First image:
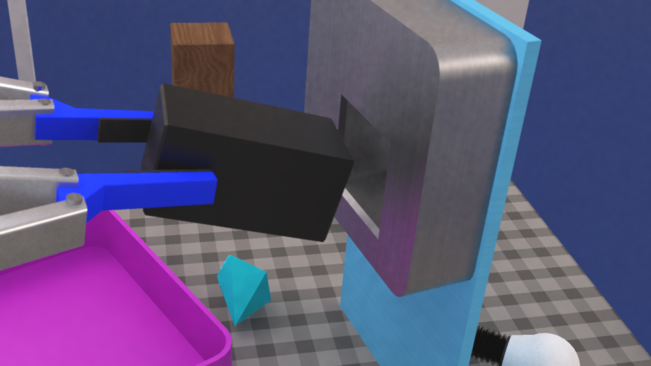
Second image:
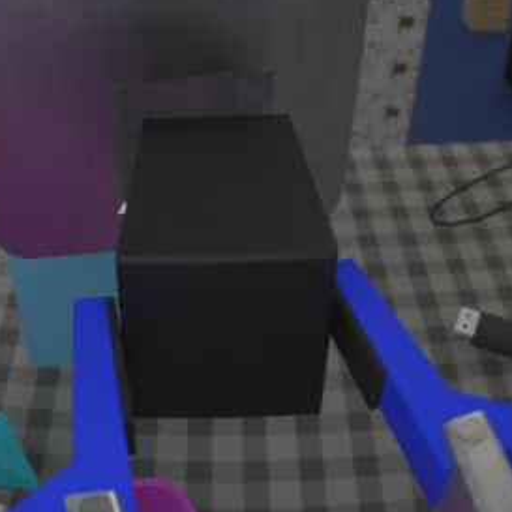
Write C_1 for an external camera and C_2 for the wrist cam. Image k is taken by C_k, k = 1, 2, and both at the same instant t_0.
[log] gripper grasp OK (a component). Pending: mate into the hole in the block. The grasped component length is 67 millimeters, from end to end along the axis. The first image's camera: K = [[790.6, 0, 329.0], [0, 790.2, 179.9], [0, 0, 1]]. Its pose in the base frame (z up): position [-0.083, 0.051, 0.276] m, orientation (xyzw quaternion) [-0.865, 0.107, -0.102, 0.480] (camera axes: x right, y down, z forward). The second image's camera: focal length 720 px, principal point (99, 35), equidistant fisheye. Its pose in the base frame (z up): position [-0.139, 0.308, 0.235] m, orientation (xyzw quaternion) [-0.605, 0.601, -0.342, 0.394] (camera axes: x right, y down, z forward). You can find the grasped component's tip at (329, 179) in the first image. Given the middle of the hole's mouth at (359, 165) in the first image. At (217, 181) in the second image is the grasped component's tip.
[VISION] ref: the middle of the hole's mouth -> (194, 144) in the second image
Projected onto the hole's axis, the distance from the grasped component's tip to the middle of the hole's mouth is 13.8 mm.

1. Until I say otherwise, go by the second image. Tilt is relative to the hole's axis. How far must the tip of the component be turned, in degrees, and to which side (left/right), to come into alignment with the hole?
7 degrees, left
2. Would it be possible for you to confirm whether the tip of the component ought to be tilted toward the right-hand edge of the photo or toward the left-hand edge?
It ought to be tilted toward the left-hand edge.
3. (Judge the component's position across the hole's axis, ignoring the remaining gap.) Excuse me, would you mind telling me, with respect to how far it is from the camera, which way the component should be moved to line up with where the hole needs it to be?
Nearer the camera
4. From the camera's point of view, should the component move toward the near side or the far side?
Toward the near side.
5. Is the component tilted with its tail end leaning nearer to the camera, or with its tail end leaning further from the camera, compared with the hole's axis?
Nearer
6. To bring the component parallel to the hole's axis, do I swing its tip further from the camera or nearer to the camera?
Nearer
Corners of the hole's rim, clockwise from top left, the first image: (342, 100), (387, 145), (376, 232), (335, 182)
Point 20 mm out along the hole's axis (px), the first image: (311, 173)
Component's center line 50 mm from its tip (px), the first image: (199, 155)
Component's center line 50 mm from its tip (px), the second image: (223, 291)
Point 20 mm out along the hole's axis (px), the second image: (210, 192)
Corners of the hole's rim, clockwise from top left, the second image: (119, 90), (267, 74), (258, 190), (125, 207)
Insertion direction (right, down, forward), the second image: [-0.09, -0.45, 0.89]
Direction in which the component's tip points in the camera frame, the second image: [0.13, -0.22, 0.97]
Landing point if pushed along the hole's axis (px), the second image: (205, 148)
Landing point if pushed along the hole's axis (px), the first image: (362, 173)
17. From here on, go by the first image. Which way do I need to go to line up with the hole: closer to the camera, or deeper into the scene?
Deeper into the scene.
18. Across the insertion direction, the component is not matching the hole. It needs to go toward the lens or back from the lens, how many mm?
Back from the lens, 1.5 mm.
